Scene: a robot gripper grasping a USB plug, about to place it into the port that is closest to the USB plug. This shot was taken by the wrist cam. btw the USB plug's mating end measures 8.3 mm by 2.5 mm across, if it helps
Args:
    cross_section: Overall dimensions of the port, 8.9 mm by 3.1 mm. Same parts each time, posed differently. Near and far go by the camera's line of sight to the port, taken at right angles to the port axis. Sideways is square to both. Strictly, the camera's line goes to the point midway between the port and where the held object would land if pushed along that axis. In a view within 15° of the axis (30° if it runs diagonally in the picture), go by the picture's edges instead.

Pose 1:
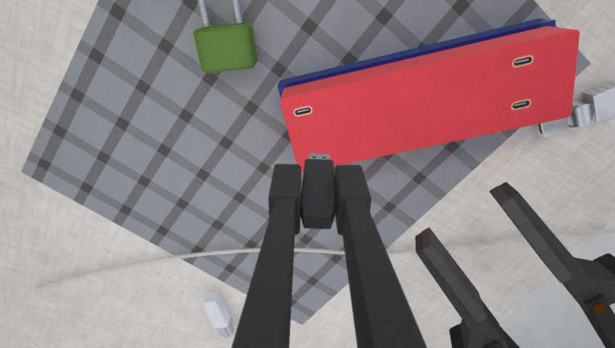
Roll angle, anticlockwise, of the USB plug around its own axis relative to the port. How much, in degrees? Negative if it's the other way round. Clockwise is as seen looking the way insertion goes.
-14
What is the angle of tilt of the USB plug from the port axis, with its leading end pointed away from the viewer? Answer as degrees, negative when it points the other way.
-5
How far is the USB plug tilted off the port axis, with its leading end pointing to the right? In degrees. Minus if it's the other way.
2
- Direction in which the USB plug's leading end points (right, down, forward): [0.04, -0.52, 0.85]

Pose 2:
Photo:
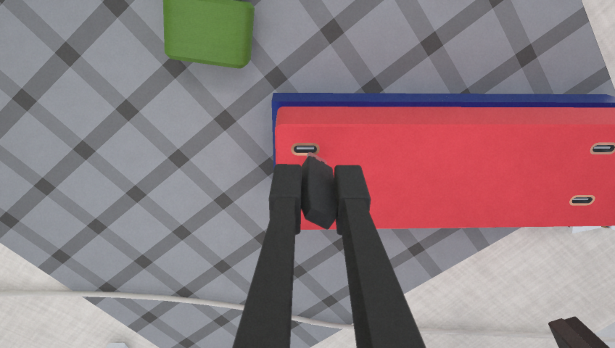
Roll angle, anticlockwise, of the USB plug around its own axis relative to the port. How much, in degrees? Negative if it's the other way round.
-30
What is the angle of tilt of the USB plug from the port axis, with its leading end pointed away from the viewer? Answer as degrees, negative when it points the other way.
-1
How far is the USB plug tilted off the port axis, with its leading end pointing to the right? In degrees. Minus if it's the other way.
3
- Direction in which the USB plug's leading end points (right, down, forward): [0.00, -0.47, 0.88]

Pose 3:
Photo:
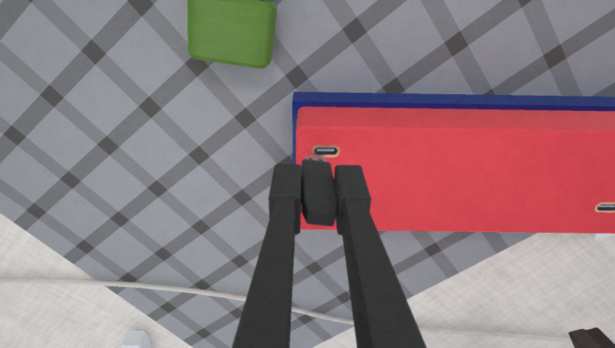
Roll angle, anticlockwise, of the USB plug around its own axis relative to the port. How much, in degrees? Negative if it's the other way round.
-8
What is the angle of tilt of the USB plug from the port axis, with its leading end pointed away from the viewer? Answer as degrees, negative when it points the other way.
0
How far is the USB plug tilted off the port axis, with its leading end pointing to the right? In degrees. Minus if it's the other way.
-2
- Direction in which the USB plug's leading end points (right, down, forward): [-0.03, -0.47, 0.88]

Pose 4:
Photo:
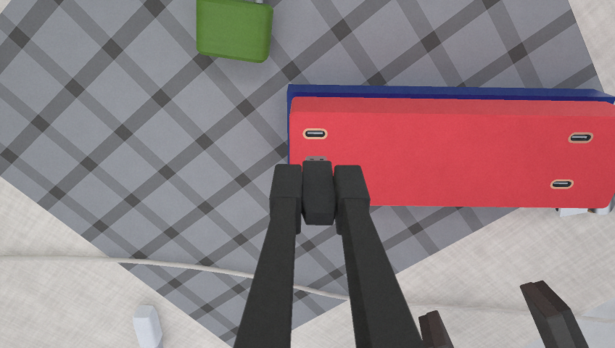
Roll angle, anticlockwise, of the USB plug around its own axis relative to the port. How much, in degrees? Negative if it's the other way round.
0
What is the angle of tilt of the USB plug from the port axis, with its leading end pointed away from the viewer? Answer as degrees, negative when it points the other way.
0
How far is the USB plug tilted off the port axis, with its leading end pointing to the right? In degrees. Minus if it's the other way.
0
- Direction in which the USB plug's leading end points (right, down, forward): [0.00, -0.47, 0.88]

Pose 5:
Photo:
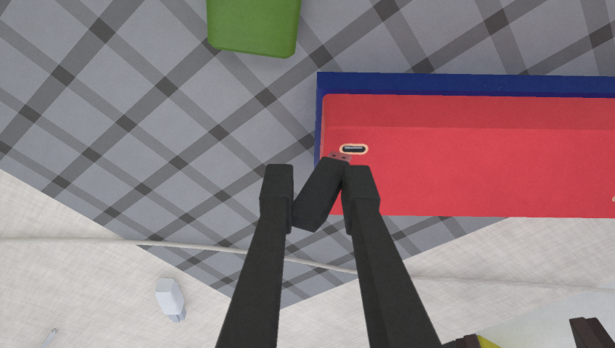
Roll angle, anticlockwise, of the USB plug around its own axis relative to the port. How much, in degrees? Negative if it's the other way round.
0
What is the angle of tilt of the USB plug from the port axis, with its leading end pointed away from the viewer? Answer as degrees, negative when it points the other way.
9
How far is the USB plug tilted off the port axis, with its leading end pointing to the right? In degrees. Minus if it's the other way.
19
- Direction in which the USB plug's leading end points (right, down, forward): [0.35, -0.54, 0.76]

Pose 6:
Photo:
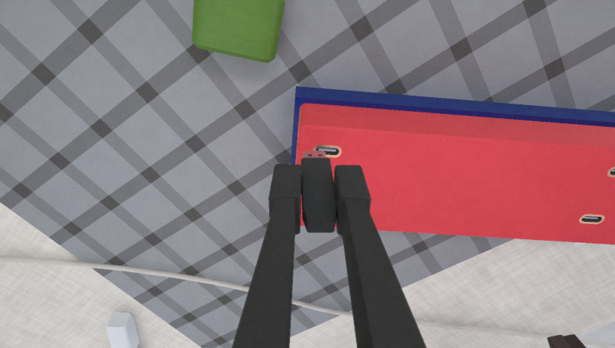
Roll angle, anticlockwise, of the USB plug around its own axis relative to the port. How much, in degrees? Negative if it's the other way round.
4
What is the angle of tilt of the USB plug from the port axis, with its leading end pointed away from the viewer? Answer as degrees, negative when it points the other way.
-5
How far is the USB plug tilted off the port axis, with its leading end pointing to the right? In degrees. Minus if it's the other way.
-1
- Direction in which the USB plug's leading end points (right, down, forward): [-0.03, -0.58, 0.82]

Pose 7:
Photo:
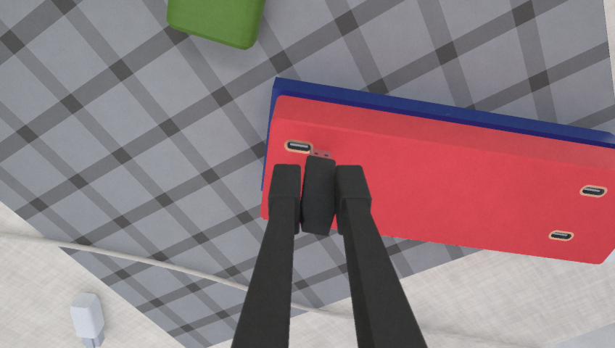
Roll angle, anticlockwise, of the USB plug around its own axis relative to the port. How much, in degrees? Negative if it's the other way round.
-1
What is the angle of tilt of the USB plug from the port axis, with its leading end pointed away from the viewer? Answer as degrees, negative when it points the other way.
-5
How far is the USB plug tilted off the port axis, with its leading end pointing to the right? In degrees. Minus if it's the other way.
3
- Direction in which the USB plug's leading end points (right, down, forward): [0.06, -0.60, 0.79]

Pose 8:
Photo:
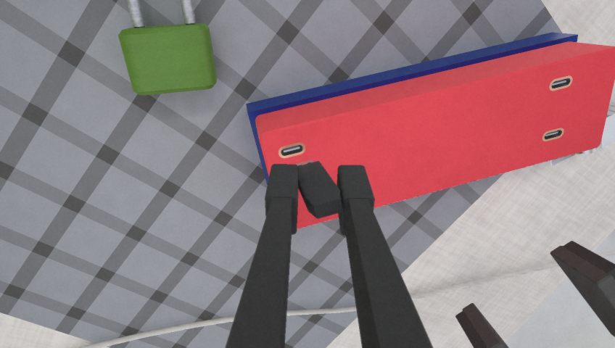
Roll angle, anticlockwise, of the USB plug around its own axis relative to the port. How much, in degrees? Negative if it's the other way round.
1
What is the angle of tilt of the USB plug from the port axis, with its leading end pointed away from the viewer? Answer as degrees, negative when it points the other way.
5
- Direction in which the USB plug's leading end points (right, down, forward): [-0.18, -0.34, 0.92]
